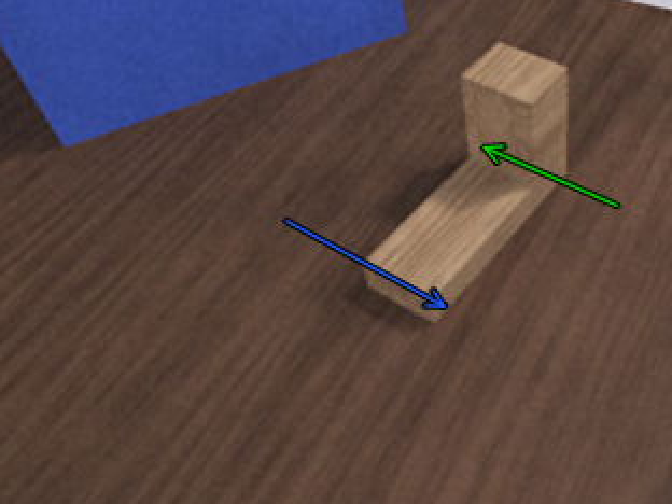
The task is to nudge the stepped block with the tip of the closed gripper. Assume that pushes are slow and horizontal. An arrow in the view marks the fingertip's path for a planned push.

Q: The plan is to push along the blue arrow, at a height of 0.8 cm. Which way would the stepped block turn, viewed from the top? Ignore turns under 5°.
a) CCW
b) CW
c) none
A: a
